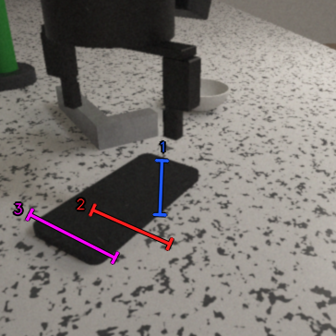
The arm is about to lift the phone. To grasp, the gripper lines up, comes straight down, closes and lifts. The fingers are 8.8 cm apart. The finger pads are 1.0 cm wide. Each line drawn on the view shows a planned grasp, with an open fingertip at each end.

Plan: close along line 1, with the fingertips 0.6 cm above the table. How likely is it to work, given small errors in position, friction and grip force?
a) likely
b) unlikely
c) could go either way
b
